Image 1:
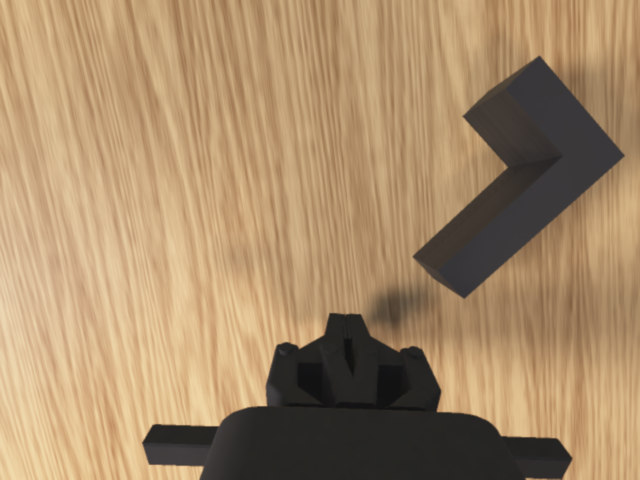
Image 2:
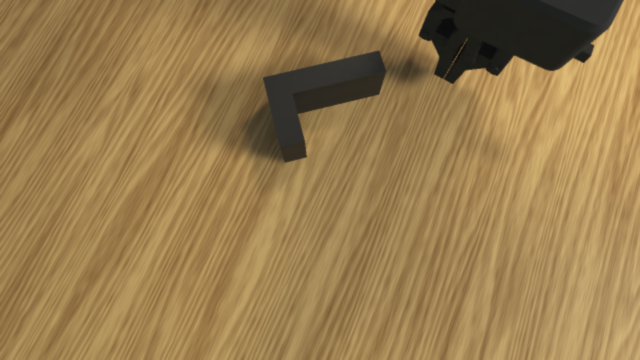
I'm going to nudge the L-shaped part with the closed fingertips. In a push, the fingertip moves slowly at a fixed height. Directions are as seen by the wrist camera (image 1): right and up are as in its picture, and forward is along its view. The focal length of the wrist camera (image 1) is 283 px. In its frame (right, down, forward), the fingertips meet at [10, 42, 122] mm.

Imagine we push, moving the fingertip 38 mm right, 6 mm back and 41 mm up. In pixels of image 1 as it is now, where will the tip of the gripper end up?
[438, 241]

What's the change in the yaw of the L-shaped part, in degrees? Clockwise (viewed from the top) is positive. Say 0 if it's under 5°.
0

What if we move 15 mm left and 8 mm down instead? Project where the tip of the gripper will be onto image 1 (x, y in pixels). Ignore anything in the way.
[308, 355]
